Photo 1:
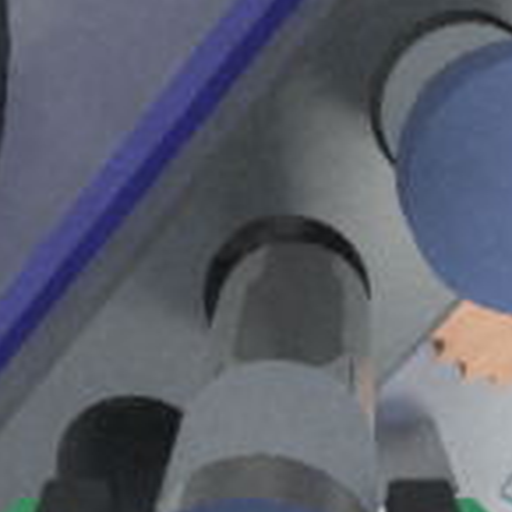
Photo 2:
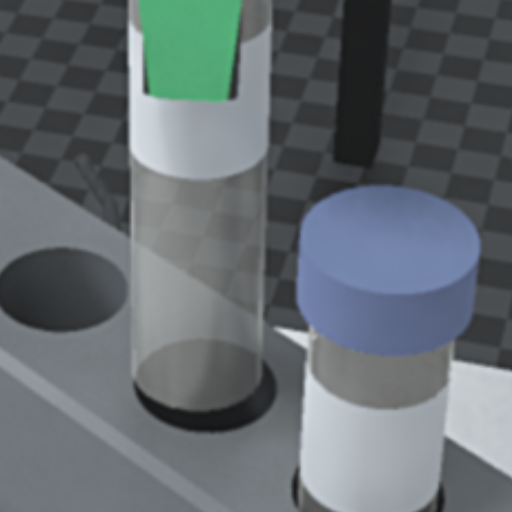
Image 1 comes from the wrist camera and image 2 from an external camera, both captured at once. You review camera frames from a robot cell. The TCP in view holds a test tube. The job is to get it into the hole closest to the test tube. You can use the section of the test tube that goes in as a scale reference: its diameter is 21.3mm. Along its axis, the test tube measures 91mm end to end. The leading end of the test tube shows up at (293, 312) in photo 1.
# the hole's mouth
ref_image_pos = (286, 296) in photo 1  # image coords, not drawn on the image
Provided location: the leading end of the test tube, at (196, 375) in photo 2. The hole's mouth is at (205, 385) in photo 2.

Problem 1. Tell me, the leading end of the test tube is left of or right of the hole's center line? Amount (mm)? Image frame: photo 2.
left, 1.5 mm

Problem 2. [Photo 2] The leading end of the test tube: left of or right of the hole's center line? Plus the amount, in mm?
left, 1.5 mm

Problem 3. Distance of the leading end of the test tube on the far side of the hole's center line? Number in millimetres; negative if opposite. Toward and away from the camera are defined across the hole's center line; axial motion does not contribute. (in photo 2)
-0.9

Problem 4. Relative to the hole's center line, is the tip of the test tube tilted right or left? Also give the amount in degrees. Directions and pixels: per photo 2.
right, 1 deg

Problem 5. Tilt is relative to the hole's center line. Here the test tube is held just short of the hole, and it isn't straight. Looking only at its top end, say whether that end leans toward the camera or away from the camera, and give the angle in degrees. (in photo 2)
Away from the camera, 4°

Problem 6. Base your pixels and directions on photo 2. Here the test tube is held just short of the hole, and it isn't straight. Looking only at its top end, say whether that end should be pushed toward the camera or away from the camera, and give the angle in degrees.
Toward the camera, 4°
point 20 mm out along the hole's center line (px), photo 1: (291, 344)
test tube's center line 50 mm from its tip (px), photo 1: (273, 472)
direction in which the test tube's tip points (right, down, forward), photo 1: [0.08, -0.42, 0.90]
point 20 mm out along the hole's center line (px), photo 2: (208, 292)
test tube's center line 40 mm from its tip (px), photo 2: (198, 171)
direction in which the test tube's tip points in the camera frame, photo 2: [0.07, 0.86, 0.51]
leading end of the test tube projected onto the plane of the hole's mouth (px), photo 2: (196, 388)
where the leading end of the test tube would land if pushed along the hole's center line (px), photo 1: (293, 306)
